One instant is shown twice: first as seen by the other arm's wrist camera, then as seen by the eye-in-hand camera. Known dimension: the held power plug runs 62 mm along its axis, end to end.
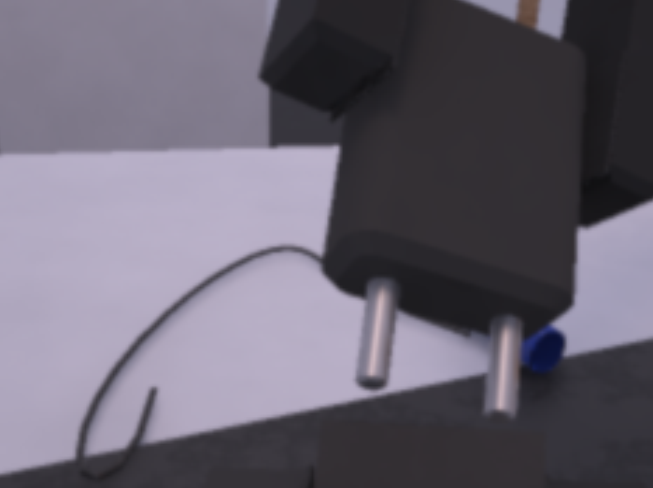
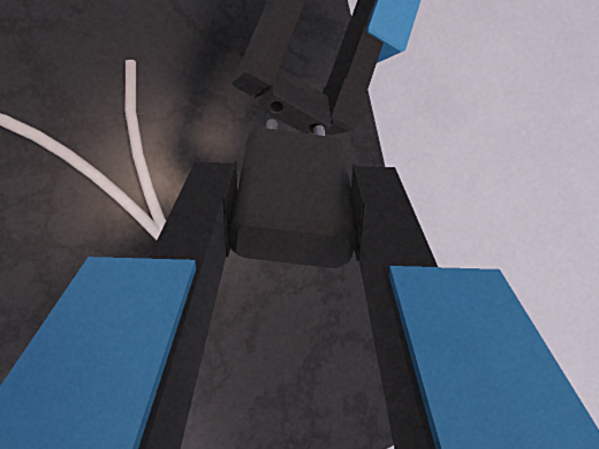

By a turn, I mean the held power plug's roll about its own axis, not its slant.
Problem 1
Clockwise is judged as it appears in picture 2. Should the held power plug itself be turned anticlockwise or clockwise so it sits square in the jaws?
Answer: Anticlockwise
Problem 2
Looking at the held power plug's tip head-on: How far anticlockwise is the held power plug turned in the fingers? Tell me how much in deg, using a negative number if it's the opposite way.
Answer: 7
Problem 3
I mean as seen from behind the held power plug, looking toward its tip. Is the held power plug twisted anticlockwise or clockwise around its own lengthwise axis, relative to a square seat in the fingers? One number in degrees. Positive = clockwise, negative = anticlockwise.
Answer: 7
